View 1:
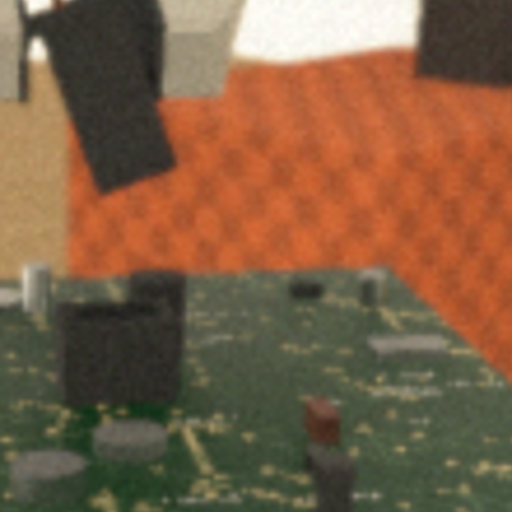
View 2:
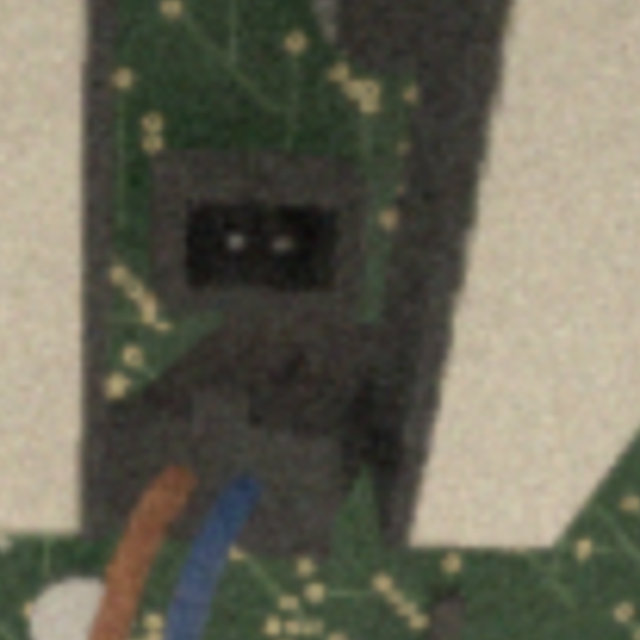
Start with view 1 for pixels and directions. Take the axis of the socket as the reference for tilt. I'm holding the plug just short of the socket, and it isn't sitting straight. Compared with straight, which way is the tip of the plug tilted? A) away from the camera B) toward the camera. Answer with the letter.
A
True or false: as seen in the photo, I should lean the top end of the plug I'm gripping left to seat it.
False
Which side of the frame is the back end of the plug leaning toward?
Left
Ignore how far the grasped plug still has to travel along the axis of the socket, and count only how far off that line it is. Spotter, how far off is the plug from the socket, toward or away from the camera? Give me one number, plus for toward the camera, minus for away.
+2.7 mm
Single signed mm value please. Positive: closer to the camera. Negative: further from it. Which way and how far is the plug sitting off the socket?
2.7
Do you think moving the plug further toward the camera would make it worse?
Yes
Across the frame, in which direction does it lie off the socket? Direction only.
right
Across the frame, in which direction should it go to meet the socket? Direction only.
left
